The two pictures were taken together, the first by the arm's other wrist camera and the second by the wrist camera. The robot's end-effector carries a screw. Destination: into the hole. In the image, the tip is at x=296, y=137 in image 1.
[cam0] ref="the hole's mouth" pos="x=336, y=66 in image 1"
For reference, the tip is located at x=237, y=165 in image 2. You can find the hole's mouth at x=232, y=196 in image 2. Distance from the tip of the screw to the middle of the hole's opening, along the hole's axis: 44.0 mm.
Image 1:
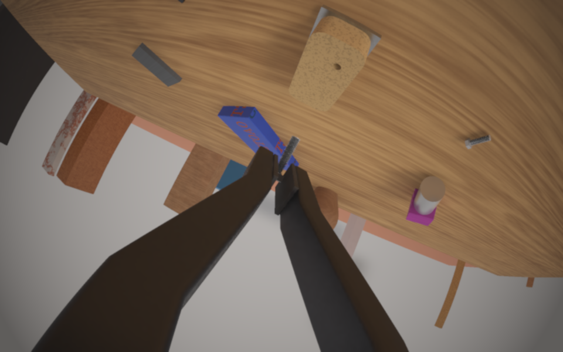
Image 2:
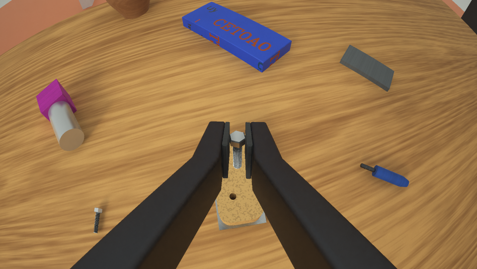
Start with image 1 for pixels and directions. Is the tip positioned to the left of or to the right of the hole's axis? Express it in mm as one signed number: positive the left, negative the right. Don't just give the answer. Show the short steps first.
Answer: Tip at x=296, y=137, hole at x=336, y=66
Gap along the axis ≈ 44.0 mm
Pushed straight in, it lands at x=328, y=67
Its miss has a component of 7.0 px to the left
Scale that way ≈ 2.0 px/mm
Offset = 7.0 / 2.0 = 3.5 mm
=> 3.5
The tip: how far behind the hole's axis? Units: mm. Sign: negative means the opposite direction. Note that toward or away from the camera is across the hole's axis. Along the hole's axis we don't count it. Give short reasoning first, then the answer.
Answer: Image 1: tip at x=296, y=137, hole at x=336, y=66
Image 2: tip at x=237, y=165, hole at x=232, y=196
Let g be the gap along the axis, d the offset away from image 1's camera, and s the offset to the right in image 1
s ≈ -3.5 mm
In image 1 it looks 33.2 mm out along the axis: 0.7 g + 0.71 d + 0.02 s = 33.2
In image 2 it looks 14.0 mm out along the axis: 0.23 g + 0.96 d - 0.18 s = 14.0
Solving: g = 44.1 mm, d = 3.4 mm
=> 3.4
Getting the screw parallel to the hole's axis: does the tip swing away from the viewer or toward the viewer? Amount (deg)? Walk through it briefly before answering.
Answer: If it were straight, the screw would be seen about 65° from end-on
It's seen about 80° from end-on
Its back end leans 80 - 65 = 15° away from the viewer, so its tip points toward the viewer
=> away, 15°
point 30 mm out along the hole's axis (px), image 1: x=317, y=111
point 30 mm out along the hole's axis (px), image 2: x=232, y=182
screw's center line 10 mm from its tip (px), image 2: x=237, y=151
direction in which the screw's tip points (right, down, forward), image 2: [0.00, 0.68, 0.73]
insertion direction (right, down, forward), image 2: [-0.01, 0.47, 0.88]
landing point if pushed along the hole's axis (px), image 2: x=237, y=190
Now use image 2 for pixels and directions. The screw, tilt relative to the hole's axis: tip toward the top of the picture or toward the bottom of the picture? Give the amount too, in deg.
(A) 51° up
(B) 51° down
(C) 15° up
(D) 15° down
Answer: D
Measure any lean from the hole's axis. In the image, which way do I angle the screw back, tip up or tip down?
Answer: Tip up
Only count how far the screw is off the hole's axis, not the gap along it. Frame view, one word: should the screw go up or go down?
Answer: down
